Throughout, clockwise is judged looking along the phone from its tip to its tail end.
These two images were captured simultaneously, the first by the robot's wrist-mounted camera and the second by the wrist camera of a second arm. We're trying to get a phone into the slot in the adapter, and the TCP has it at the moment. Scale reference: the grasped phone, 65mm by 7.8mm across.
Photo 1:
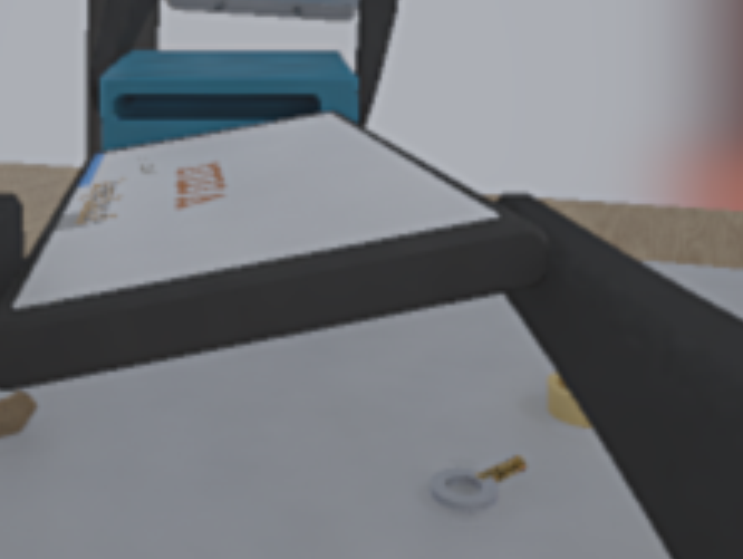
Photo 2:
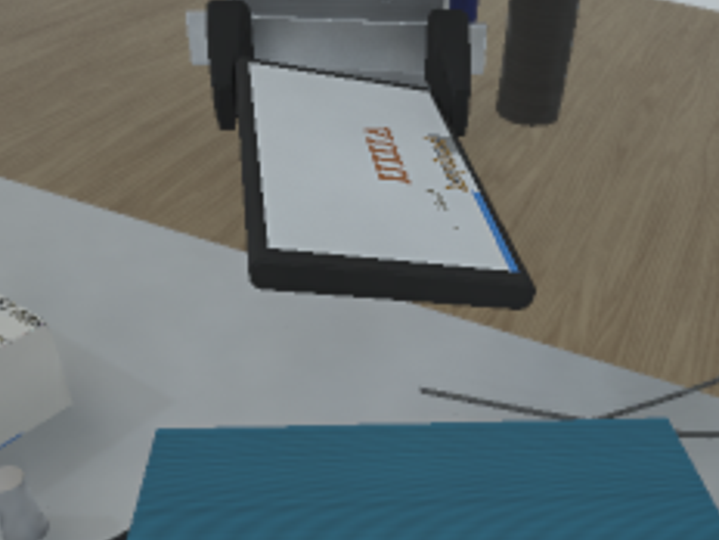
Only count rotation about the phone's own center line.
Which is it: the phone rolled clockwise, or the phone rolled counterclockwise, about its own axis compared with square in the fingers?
Clockwise
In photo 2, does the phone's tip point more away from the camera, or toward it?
Toward
